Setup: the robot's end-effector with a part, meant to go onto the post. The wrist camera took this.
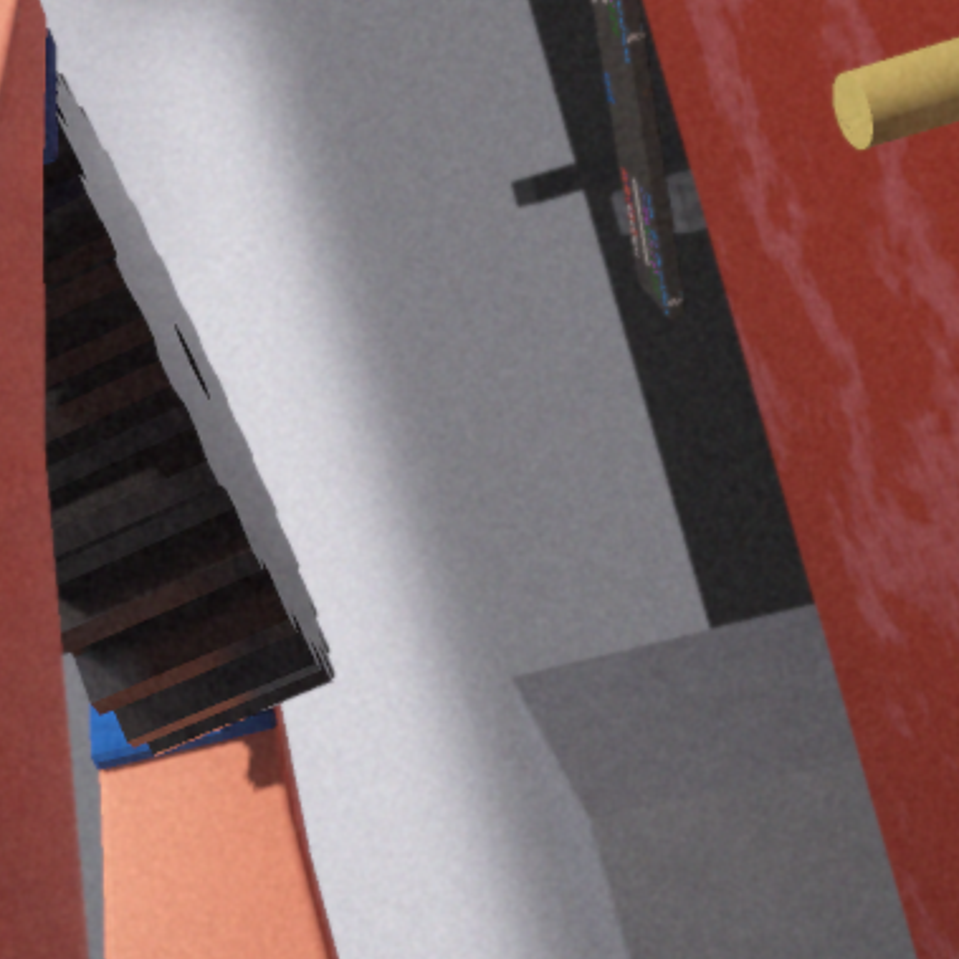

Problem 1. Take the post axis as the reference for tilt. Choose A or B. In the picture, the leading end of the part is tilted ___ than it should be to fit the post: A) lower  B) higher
B
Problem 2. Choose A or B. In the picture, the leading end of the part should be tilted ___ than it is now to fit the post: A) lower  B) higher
A
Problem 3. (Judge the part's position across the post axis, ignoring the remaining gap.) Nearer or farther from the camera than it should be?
nearer
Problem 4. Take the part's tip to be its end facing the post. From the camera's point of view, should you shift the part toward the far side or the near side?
The far side
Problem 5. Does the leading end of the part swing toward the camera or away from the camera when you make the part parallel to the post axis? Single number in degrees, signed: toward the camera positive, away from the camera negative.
+1
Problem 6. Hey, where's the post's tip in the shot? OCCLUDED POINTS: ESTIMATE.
(852, 111)
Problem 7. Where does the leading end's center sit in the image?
(192, 361)
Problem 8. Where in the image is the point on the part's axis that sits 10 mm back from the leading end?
(68, 418)
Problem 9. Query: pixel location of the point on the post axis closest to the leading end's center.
(179, 314)
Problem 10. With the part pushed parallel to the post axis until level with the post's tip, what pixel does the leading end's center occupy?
(876, 159)
